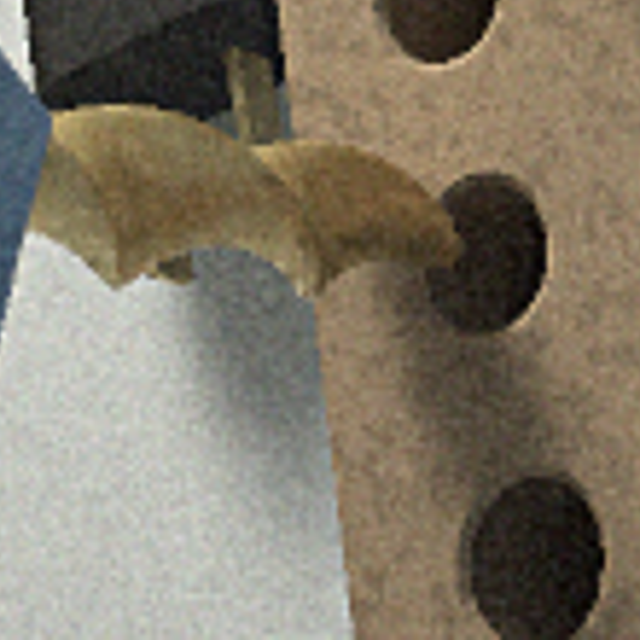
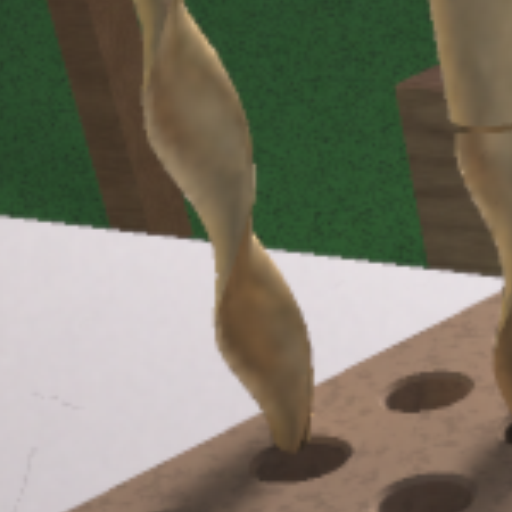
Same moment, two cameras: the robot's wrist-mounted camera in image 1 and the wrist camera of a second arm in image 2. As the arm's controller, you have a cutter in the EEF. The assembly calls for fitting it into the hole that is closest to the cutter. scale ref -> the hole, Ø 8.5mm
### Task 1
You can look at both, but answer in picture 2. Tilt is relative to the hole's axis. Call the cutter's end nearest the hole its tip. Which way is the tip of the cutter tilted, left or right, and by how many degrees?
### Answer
Right, 3 degrees
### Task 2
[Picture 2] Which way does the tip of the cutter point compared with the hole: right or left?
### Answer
Right
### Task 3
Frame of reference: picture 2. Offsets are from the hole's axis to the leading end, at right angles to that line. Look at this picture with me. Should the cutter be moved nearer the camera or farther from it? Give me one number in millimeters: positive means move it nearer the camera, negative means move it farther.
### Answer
+5.4 mm
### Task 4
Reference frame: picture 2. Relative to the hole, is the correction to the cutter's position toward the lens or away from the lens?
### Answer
Toward the lens
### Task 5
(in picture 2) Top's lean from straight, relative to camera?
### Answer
7° toward the camera.
